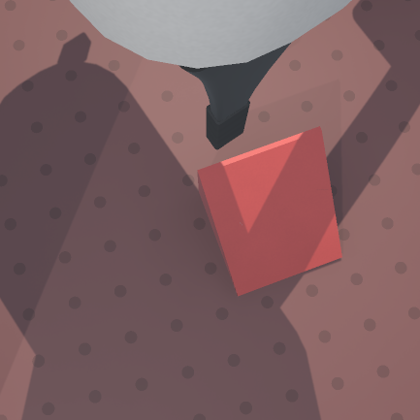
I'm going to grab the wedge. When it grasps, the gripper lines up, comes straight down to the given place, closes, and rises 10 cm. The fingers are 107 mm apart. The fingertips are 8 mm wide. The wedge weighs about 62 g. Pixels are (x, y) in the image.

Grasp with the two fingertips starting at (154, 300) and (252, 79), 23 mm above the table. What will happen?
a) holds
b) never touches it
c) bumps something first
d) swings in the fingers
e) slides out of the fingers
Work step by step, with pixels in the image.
Way in: clear.
The fingers overlap it by 23 mm from their tips.
They meet a corner or a slope.
That's too steep for friction to hold.
Answer: e
